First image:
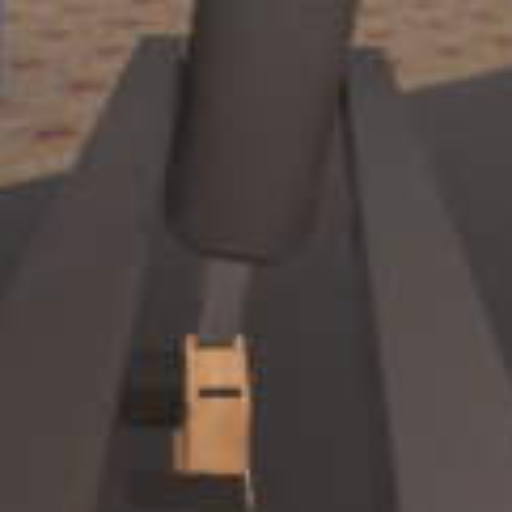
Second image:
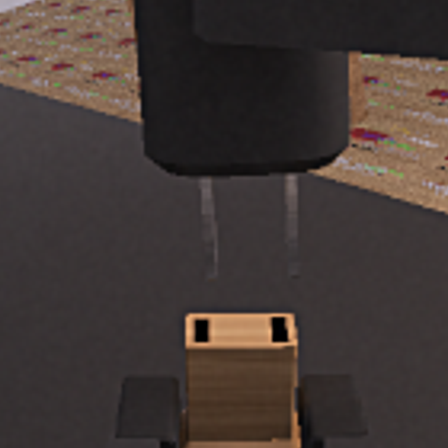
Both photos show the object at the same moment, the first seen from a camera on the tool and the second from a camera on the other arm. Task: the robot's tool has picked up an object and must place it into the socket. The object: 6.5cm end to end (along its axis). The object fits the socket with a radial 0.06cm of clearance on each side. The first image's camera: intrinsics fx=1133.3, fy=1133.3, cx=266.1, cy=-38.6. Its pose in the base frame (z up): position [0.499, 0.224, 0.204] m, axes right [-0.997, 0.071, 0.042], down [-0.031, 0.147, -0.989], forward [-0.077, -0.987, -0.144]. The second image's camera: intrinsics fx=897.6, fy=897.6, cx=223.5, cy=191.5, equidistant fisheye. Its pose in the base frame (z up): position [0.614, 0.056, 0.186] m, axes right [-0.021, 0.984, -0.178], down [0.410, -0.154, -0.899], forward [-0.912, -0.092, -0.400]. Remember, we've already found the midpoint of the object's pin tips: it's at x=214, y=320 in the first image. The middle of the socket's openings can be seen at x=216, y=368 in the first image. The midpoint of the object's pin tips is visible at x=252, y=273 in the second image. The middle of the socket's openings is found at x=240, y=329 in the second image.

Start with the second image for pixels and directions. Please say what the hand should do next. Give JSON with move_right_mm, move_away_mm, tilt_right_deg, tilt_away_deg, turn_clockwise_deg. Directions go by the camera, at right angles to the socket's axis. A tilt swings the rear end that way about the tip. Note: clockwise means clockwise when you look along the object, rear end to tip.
{"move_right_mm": -1.8, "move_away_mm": 0.9, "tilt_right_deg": 3, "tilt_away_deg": -7, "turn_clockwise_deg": -2}
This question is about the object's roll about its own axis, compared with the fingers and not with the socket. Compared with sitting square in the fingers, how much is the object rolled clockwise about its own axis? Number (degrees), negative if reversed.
-5
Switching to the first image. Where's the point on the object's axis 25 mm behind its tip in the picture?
x=239, y=185
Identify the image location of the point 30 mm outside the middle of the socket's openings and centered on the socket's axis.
x=224, y=215
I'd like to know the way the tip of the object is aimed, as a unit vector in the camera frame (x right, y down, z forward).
[-0.18, 0.95, 0.25]
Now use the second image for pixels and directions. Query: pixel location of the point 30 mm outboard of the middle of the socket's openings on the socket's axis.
x=242, y=158
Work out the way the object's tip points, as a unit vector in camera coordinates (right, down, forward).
[0.05, 0.96, 0.29]
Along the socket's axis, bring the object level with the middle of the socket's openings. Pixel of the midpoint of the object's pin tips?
x=251, y=332
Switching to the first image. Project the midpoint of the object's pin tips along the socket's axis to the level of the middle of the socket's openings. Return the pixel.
x=211, y=375
